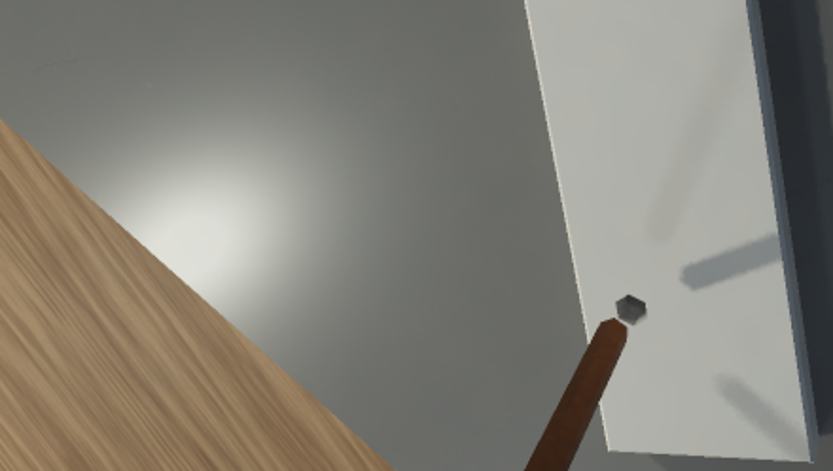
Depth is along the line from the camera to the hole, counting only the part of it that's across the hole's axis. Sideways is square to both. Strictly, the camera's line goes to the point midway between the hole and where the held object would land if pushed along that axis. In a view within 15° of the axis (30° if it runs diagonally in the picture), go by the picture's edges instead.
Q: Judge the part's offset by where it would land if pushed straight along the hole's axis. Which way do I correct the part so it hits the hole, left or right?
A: right

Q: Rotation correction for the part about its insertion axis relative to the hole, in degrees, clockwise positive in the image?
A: -11

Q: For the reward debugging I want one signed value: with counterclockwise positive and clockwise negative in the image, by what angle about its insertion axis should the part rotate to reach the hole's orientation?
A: 11°

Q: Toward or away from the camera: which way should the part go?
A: Away from the camera
